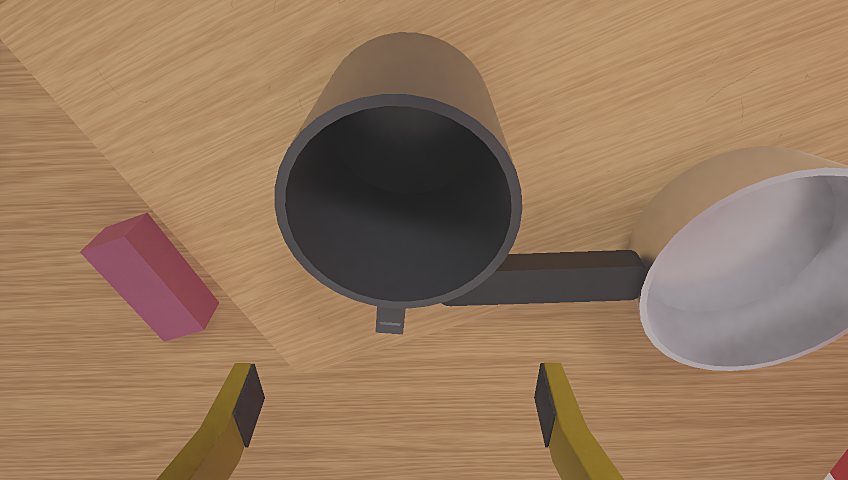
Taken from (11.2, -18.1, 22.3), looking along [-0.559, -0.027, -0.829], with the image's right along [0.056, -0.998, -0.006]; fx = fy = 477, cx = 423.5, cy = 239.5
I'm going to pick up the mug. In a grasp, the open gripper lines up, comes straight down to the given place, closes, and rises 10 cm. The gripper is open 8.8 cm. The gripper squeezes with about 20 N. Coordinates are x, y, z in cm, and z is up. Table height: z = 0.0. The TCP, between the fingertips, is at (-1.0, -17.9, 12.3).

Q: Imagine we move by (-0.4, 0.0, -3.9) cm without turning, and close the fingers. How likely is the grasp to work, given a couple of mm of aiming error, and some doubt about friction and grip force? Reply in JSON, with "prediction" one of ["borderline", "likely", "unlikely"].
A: {"prediction": "unlikely"}

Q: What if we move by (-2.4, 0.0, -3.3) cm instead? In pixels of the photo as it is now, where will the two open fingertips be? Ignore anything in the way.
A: (292, 354) and (509, 354)

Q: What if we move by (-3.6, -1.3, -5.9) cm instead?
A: (334, 330) and (524, 329)

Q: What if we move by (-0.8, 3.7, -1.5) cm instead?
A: (168, 358) and (419, 357)

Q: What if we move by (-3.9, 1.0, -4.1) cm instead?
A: (276, 363) and (478, 363)

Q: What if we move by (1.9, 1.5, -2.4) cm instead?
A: (228, 284) and (490, 283)
